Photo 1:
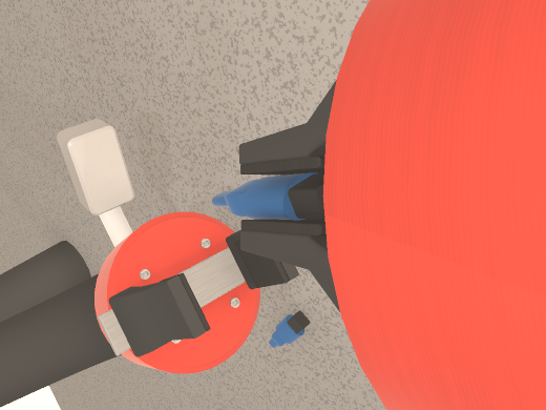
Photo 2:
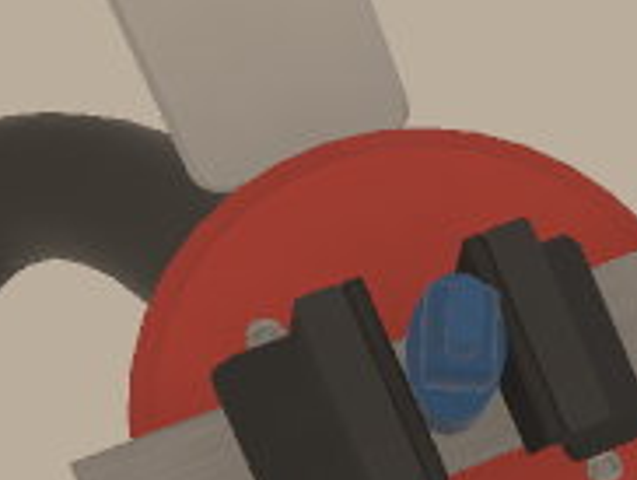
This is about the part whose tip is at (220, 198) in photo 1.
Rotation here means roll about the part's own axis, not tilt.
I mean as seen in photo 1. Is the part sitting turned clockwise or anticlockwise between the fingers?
anticlockwise
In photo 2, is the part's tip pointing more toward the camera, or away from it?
toward
